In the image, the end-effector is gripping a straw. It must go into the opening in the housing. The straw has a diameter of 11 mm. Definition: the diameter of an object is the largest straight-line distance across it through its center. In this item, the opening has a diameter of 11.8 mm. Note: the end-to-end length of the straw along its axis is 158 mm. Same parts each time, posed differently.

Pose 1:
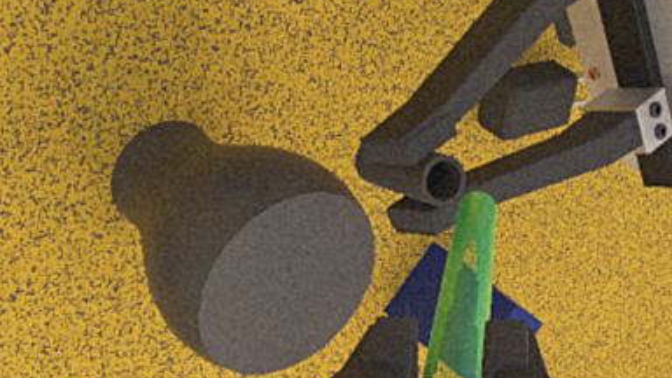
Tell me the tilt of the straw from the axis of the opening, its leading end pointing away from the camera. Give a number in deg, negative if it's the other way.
32
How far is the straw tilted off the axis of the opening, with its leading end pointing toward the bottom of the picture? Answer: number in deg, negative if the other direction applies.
-12

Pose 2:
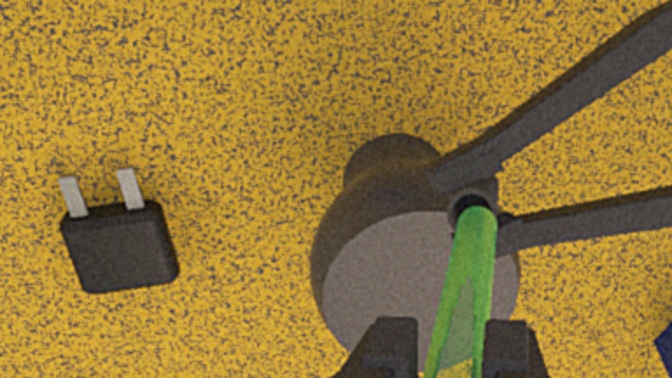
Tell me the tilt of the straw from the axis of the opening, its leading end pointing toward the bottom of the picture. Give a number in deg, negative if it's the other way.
0
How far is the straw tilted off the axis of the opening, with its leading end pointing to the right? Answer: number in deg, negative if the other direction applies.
0

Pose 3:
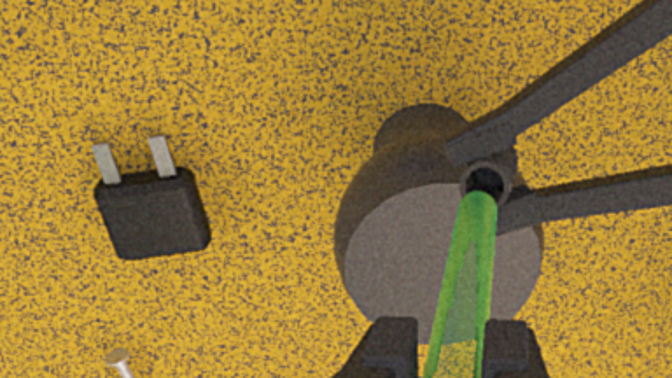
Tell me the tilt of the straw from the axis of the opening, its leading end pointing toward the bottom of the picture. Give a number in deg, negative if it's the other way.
0
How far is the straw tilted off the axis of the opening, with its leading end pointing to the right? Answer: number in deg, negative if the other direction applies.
-3

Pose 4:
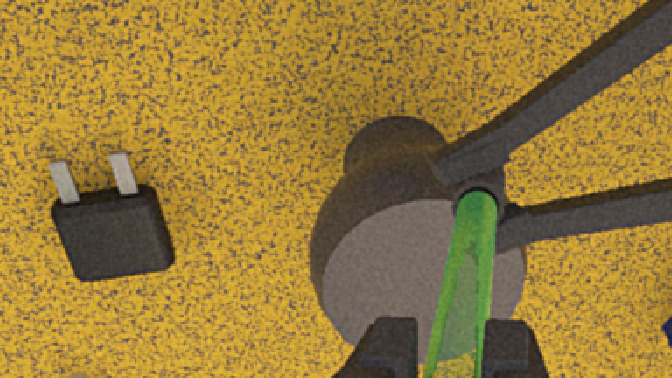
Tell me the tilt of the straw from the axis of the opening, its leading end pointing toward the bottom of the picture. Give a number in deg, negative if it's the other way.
0
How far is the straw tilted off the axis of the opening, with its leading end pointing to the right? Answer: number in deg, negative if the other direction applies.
0

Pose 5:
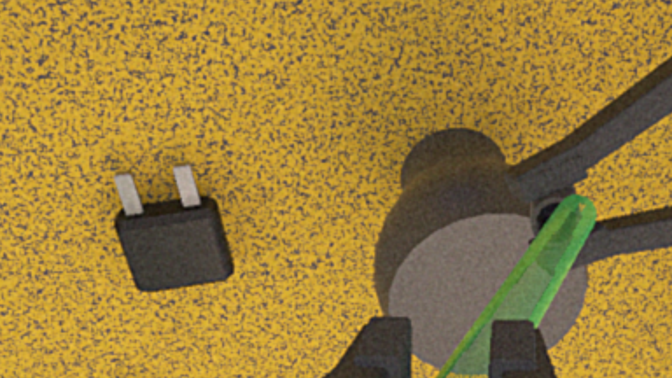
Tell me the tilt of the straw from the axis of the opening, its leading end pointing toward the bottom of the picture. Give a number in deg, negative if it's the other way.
0
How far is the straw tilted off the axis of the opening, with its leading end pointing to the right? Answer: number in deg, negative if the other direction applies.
11

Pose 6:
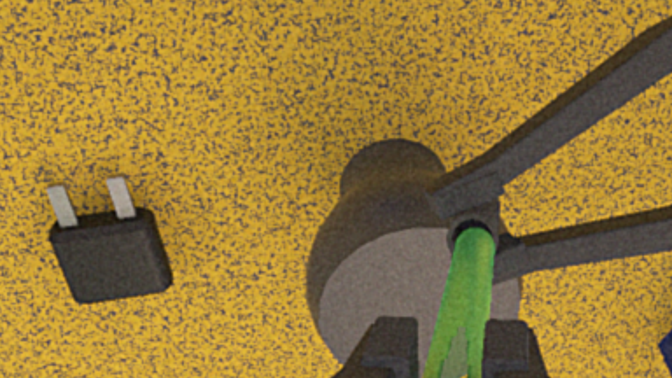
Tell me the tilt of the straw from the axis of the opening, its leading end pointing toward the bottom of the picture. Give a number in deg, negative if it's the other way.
4
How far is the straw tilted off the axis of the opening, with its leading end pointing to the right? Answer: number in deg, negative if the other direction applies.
0
